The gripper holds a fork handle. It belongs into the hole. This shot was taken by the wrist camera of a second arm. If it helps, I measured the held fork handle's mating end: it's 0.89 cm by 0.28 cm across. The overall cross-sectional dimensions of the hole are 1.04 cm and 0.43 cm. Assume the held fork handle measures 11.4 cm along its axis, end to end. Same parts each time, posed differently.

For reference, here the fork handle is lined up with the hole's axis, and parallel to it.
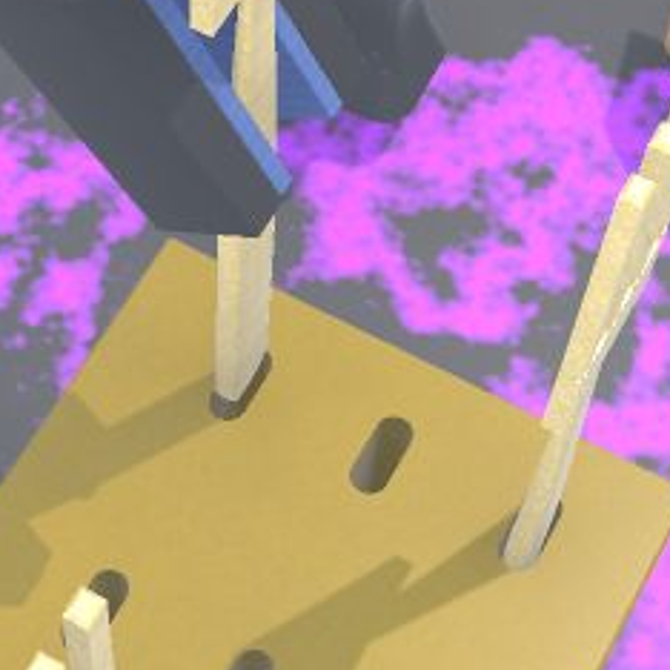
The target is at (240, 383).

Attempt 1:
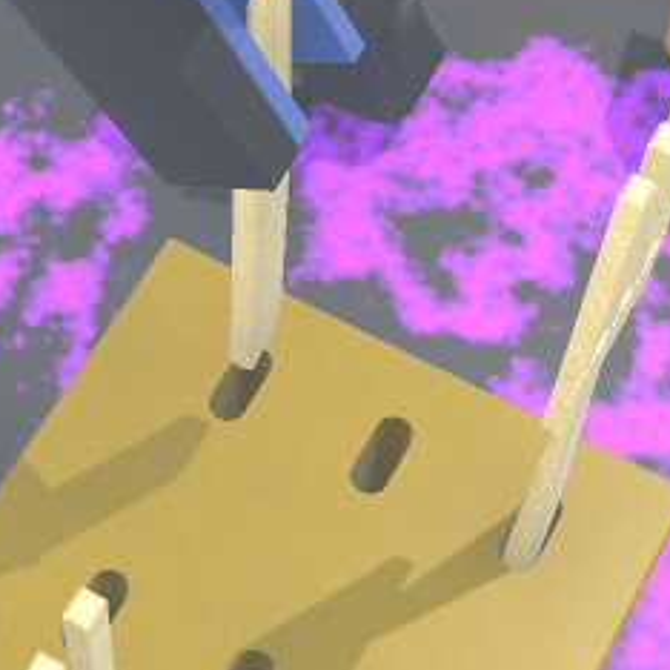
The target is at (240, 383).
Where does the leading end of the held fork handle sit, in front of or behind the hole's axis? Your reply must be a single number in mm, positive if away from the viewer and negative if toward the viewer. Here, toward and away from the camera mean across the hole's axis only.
-3.1
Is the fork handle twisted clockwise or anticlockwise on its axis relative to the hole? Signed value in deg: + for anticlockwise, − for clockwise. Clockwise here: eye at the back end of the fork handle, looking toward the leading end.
5

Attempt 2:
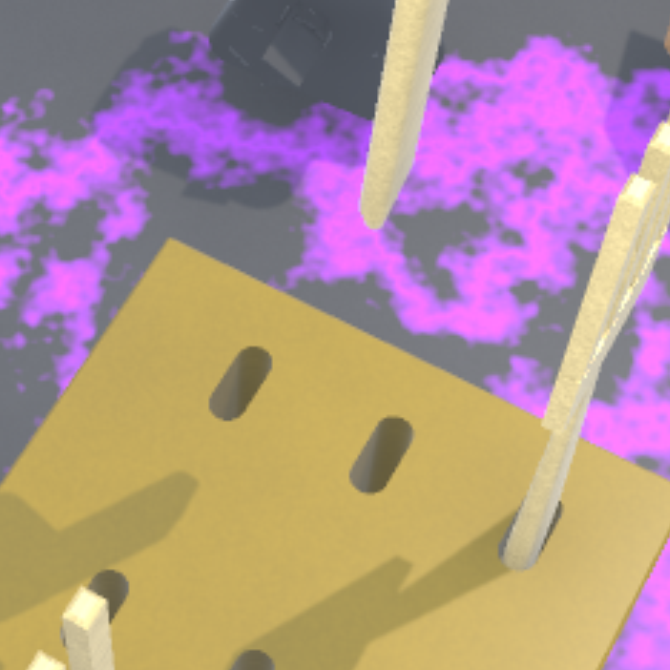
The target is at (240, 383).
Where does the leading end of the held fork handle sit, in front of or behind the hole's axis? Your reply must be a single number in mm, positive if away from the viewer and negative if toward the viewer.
-1.4
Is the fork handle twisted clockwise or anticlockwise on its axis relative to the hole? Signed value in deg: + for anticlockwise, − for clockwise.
5

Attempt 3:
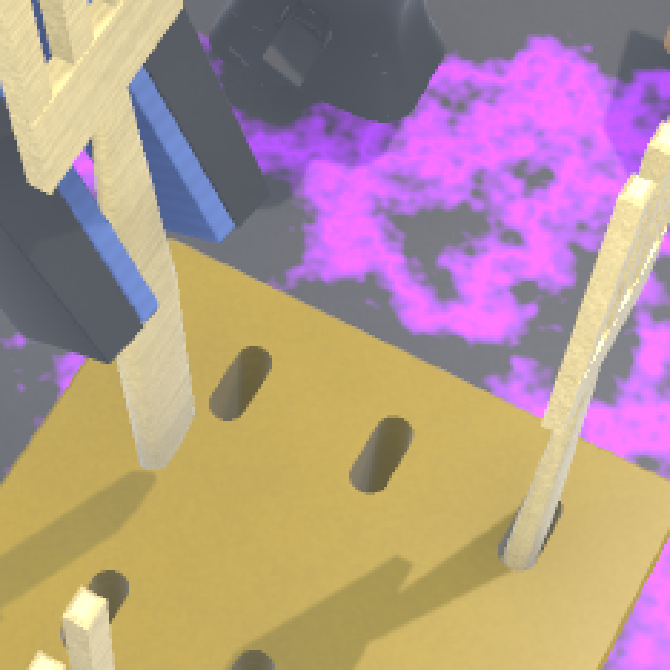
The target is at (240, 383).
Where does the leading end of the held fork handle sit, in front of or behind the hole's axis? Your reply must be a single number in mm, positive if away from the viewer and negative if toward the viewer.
-11.7
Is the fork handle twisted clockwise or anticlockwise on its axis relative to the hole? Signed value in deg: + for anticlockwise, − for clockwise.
-2

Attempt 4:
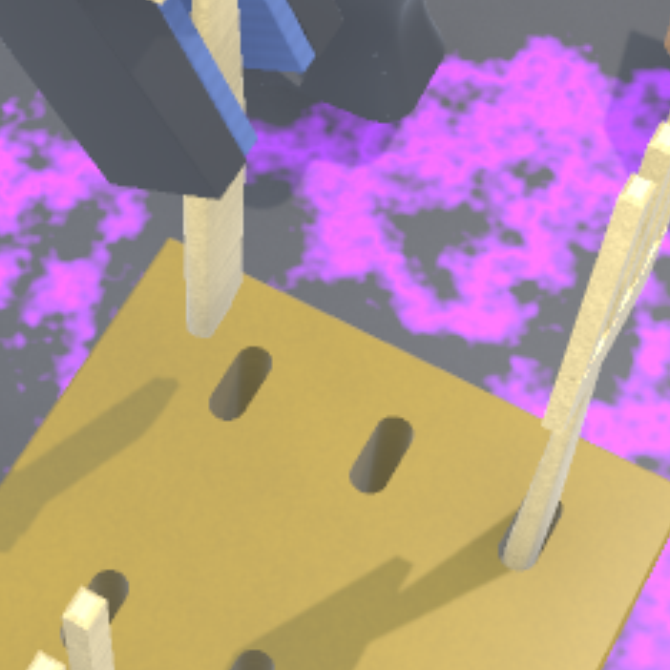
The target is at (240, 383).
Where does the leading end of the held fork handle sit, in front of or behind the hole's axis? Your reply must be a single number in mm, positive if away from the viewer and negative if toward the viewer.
1.6
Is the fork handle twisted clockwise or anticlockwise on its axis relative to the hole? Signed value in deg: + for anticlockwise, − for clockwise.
-1

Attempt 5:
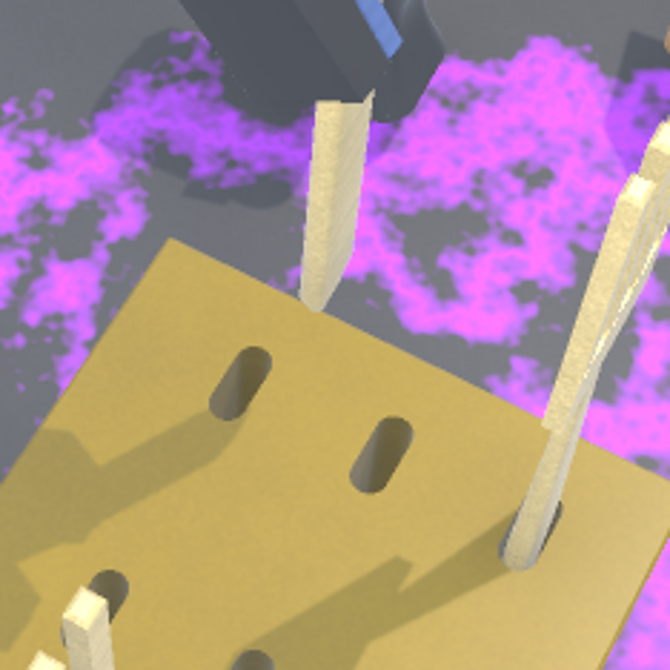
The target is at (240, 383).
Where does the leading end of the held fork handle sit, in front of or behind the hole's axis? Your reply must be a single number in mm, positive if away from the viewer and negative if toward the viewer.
1.4
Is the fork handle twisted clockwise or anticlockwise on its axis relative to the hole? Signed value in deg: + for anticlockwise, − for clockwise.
2

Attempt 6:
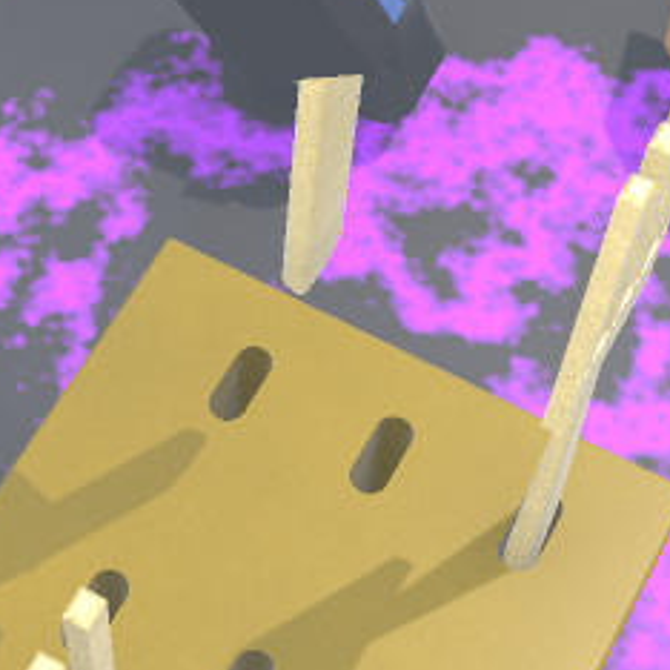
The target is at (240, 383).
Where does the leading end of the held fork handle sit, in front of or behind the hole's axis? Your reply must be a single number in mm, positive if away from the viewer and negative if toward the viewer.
-0.8
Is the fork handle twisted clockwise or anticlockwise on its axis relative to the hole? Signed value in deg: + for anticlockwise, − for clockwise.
-2

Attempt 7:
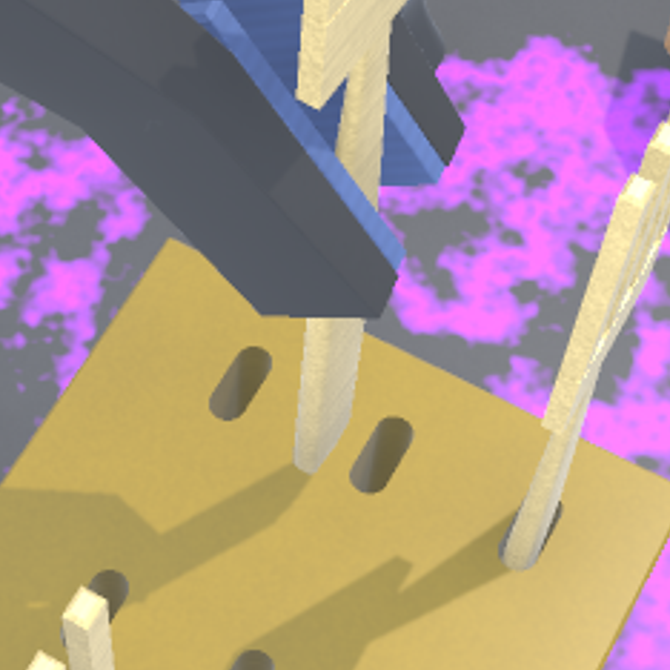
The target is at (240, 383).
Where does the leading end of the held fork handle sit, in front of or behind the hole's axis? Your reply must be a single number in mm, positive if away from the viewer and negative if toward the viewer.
-10.5
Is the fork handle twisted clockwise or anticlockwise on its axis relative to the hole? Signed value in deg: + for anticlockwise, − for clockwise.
-4
